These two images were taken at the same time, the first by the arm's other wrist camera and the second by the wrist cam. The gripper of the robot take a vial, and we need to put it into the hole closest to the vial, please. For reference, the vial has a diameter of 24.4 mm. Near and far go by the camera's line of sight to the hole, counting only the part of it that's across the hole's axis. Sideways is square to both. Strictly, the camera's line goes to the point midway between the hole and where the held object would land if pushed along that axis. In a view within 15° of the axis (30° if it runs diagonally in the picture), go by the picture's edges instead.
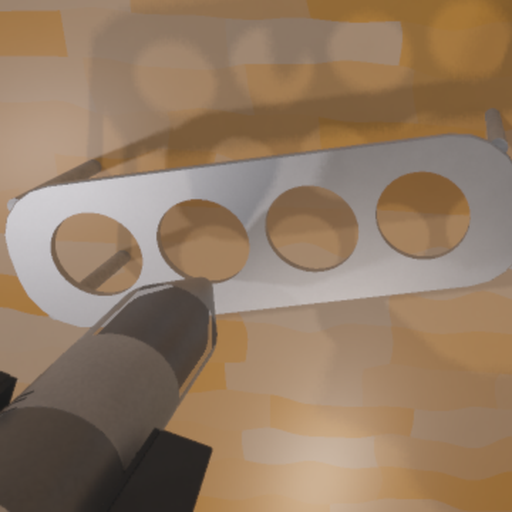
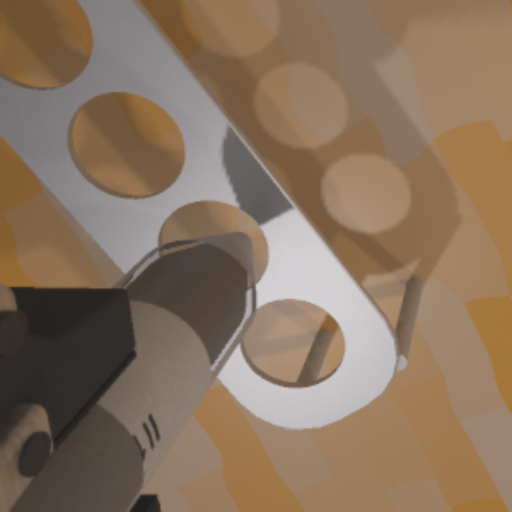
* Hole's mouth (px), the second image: (213, 250)
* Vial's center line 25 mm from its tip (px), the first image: (159, 338)
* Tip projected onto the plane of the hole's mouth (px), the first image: (211, 275)
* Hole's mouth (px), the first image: (203, 242)
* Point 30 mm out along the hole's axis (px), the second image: (153, 325)
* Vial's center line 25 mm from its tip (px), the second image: (187, 305)
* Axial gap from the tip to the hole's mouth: 6.6 mm
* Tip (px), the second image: (238, 243)
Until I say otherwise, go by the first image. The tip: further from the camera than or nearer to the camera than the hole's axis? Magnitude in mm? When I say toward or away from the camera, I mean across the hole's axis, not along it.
6.5 mm further
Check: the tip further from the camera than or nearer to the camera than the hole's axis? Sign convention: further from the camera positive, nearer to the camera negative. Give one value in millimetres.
6.5
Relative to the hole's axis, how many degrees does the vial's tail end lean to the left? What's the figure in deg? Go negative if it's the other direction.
0
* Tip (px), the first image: (201, 287)
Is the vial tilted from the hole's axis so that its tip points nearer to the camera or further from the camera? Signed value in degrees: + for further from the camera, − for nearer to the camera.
2
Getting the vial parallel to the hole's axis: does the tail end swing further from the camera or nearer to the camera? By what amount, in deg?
2° further
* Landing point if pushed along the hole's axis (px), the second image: (249, 230)
